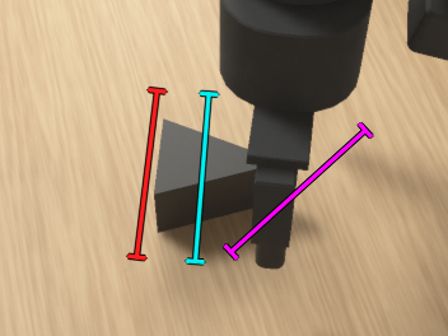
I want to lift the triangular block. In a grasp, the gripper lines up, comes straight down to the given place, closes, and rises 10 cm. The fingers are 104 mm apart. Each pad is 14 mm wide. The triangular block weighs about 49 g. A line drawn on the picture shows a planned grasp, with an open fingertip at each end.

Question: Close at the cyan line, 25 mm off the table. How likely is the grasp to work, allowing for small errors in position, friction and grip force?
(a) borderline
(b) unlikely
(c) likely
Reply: c
